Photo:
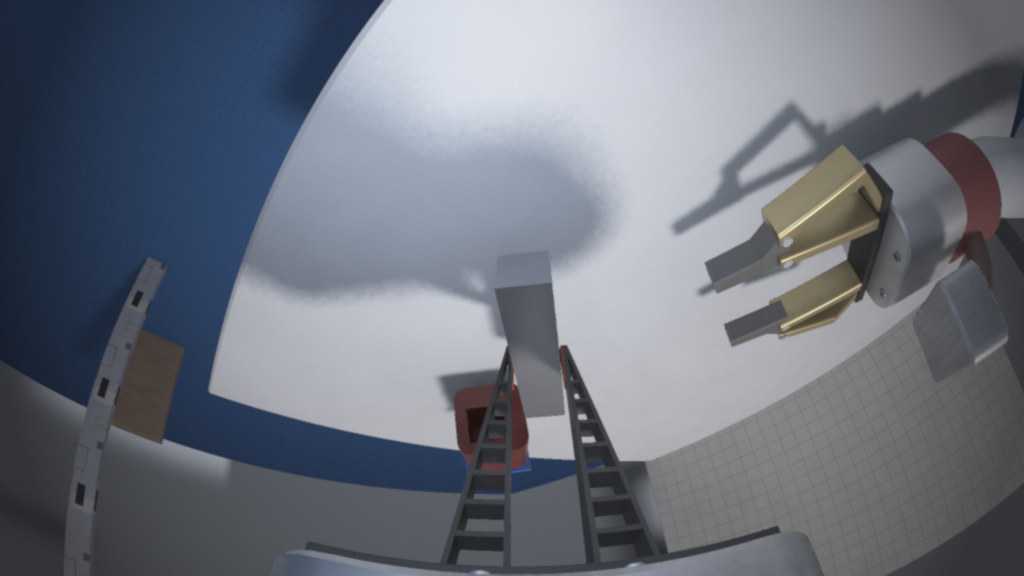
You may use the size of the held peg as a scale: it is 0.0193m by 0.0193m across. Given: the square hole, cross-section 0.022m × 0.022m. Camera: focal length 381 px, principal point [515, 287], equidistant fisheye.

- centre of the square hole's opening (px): [486, 422]
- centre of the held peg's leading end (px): [544, 400]
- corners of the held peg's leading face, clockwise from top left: [525, 386], [562, 383], [565, 415], [525, 418]
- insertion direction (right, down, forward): [0.00, 0.63, 0.78]
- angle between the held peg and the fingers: 80.5 degrees
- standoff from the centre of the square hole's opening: 38.7 mm
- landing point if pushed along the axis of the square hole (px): [540, 424]
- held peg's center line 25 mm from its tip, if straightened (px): [548, 379]
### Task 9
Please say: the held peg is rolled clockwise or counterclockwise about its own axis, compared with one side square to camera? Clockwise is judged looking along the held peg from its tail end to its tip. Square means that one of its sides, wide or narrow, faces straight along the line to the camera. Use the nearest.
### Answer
clockwise
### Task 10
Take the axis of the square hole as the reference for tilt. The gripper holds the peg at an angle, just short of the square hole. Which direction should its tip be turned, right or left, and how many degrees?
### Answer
Left, 8.1 degrees
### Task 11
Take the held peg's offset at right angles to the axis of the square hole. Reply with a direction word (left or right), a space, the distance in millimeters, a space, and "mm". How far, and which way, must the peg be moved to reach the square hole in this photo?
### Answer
left 31.8 mm
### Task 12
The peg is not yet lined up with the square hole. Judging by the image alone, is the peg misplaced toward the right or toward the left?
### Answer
Toward the right
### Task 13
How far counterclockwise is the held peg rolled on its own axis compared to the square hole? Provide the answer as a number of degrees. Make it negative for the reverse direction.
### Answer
-8.5
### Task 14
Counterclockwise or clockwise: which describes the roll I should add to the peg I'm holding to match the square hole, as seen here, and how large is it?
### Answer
Counterclockwise, 8.5°.
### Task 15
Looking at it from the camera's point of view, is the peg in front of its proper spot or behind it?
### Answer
front
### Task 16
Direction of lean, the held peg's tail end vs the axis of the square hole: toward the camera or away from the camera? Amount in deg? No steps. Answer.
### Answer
12.4 degrees away
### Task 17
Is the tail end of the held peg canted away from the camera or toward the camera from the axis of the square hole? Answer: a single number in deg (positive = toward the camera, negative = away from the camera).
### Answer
-12.4
